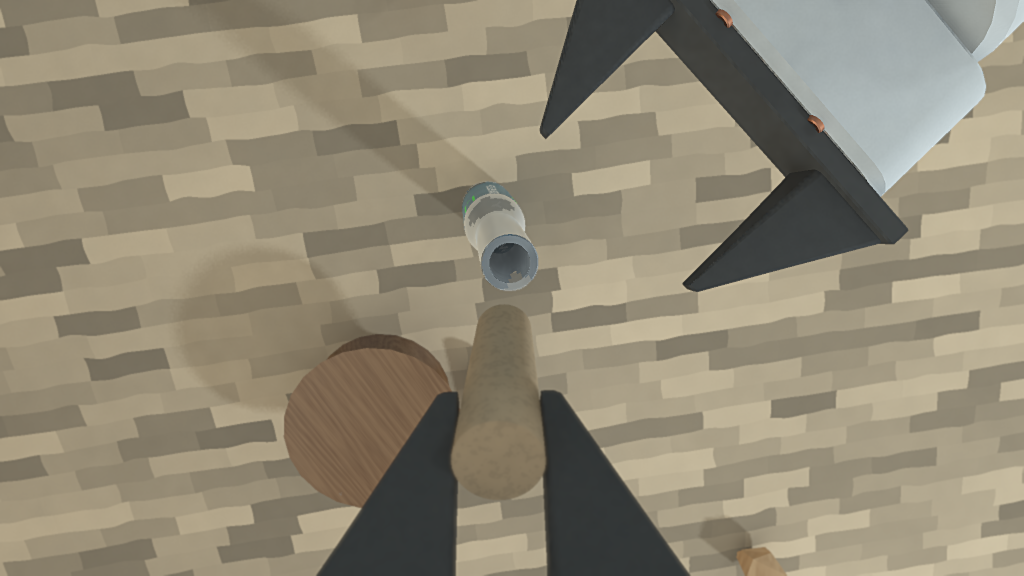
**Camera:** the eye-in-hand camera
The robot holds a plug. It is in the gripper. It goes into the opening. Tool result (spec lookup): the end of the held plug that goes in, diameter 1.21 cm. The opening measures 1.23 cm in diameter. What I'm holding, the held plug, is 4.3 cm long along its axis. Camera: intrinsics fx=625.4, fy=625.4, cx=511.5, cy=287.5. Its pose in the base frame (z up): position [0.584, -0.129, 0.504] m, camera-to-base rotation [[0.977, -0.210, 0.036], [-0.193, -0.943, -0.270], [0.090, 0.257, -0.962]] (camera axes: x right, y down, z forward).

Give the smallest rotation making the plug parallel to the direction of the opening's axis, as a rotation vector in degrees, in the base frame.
[-4, 6, 0]
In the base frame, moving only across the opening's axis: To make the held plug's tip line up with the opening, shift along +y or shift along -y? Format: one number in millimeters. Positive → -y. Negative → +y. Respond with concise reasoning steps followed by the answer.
Move right ≈ 6.6 mm, along [0.98, -0.19, 0.00]
Move toward the bottom of the picture ≈ 0.4 mm, along [-0.19, -0.98, 0.00]
y: 6.6 × -0.19 + 0.4 × -0.98 = -1.6 mm
Final answer: +1.6
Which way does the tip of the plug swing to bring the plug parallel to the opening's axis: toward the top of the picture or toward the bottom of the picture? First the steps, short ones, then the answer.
Tip at (504, 329)
30 mm back along its center line: (500, 409)
If it were straight, that would be at (519, 392)
The difference has a component of 17.3 px toward the bottom of the picture
At about 5.95 px/mm, that's 17.3 / 5.95 = 2.9 mm
Its rear end leans asin(2.9 / 30) = 6° that way, so its tip points toward the top of the picture
Final answer: down
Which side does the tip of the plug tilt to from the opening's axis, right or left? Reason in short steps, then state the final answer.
Tip at (504, 329)
30 mm back along its center line: (500, 409)
If it were straight, that would be at (519, 392)
The difference has a component of 18.5 px left
At about 6.45 px/mm, that's 18.5 / 6.45 = 2.9 mm
Its rear end leans asin(2.9 / 30) = 6° that way, so its tip points right
Final answer: right
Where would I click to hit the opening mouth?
(509, 263)
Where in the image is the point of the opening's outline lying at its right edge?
(530, 262)
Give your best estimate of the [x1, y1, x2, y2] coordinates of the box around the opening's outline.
[489, 242, 530, 283]
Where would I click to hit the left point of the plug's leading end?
(476, 329)
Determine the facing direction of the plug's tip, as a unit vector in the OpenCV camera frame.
[0.01, -0.35, 0.94]
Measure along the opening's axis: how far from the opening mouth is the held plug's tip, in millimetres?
Can't tell exactly from nearly end-on: about 45 to 65 mm. A side view would help.
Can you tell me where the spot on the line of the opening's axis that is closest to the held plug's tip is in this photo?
(536, 330)
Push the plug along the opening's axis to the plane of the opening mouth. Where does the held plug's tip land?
(487, 262)
